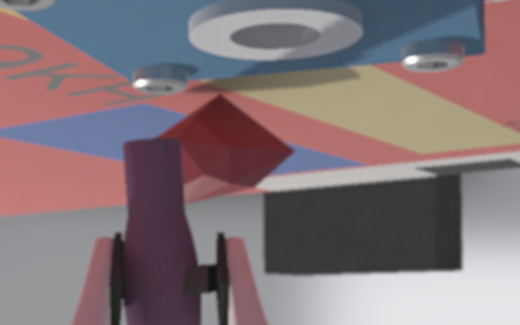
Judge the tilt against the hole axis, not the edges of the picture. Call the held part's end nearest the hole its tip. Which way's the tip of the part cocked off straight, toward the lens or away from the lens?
Toward

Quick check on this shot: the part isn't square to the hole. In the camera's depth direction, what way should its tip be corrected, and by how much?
Away from the camera, 4°

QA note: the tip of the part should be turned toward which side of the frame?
Right

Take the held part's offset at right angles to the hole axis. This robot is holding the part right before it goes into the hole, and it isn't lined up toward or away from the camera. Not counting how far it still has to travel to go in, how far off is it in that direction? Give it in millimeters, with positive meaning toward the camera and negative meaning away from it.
-39 mm

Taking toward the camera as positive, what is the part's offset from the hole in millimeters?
-39 mm

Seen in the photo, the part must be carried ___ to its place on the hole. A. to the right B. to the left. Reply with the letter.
A
